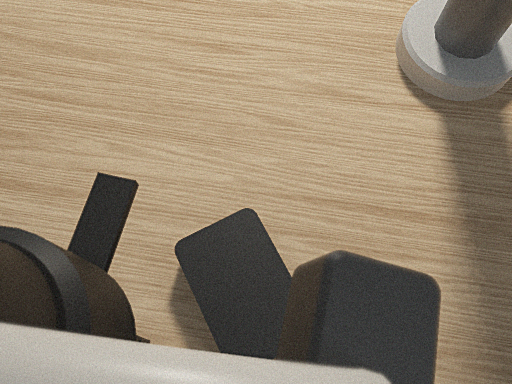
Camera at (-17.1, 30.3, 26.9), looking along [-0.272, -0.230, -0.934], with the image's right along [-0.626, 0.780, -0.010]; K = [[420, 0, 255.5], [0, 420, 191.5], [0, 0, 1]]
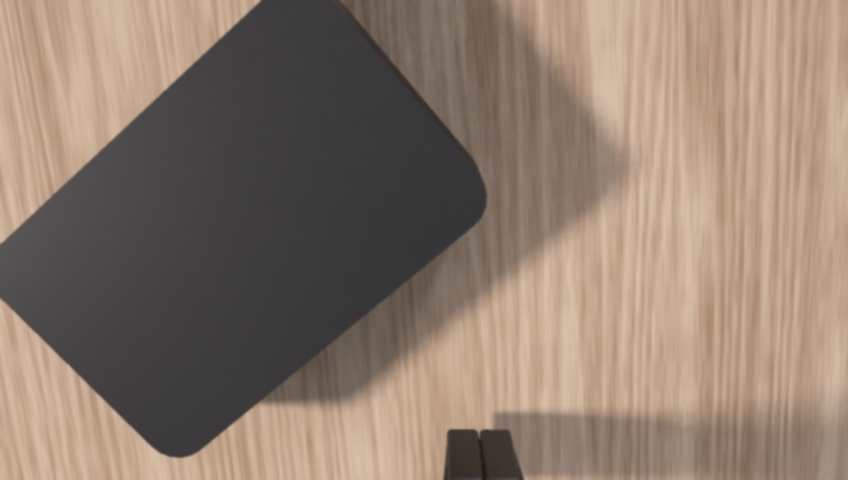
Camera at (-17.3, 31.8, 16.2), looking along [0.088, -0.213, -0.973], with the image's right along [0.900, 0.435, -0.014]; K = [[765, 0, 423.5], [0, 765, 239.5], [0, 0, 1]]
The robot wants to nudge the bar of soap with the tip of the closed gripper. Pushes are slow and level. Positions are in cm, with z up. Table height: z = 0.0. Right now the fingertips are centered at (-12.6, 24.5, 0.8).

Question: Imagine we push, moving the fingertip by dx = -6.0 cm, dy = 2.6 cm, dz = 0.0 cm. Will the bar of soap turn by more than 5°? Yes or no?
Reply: No
